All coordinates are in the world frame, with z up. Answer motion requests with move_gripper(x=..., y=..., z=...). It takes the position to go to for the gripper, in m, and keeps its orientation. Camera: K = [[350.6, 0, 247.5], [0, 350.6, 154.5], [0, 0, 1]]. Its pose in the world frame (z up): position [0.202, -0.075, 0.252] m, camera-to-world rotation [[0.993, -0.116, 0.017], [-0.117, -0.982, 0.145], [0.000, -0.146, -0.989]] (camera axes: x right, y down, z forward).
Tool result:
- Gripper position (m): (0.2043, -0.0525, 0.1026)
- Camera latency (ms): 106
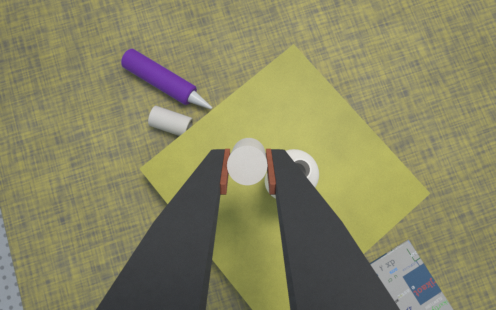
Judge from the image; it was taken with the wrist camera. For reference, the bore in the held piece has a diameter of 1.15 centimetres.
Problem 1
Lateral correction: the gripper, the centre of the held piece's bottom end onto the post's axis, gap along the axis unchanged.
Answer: move_gripper(x=0.2269, y=-0.0619, z=0.1026)
